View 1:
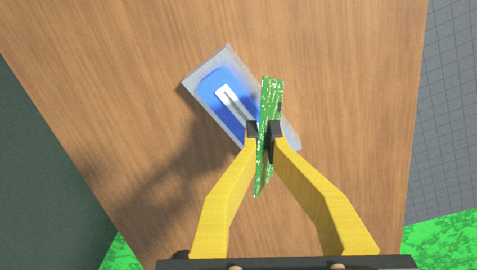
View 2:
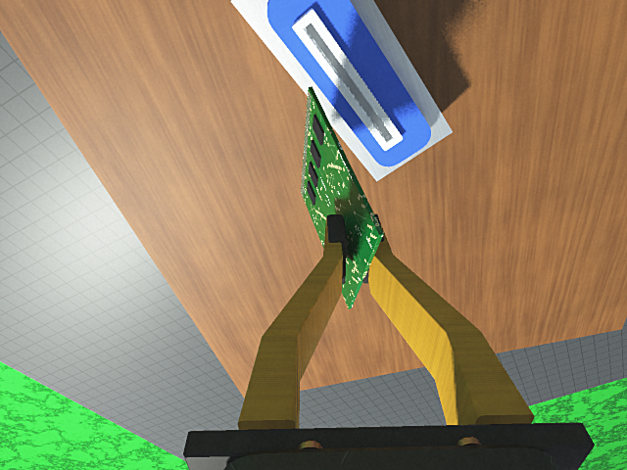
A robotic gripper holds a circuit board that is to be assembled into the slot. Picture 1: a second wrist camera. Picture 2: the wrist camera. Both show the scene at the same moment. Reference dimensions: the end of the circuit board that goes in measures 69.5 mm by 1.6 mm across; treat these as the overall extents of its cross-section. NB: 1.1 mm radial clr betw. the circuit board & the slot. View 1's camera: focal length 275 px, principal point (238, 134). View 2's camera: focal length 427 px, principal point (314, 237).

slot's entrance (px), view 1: (247, 121)
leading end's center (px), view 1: (279, 125)
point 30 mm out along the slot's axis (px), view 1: (247, 139)
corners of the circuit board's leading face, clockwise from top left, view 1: (282, 82), (284, 82), (277, 166), (275, 166)
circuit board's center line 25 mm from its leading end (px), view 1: (273, 129)
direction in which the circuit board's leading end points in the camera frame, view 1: [0.31, -0.15, 0.94]
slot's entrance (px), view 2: (352, 88)
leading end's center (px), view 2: (305, 147)
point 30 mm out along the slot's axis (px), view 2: (362, 114)
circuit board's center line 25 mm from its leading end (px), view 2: (324, 191)
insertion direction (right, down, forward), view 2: [-0.08, -0.64, 0.76]
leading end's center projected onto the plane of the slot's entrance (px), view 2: (301, 117)
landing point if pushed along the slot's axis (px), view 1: (276, 108)
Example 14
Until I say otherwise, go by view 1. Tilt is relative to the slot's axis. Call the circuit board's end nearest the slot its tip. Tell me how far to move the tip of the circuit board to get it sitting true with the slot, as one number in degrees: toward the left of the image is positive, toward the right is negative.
14°
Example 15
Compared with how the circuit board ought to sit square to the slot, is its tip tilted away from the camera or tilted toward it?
Away from the camera
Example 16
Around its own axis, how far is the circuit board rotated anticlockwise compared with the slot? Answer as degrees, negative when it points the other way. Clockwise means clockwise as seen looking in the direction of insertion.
-37
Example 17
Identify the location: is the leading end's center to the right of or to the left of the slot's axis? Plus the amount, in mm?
26.5 mm right
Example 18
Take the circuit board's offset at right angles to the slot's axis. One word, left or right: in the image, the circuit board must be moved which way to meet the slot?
left
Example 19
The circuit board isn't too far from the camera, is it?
No, it isn't.
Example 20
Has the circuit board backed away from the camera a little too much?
No
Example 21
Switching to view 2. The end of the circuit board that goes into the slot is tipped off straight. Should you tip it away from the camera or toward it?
away
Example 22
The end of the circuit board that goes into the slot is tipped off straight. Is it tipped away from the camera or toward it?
toward
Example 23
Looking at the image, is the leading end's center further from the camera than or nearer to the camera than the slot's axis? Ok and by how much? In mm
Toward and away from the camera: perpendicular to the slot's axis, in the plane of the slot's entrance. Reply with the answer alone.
7.8 mm further
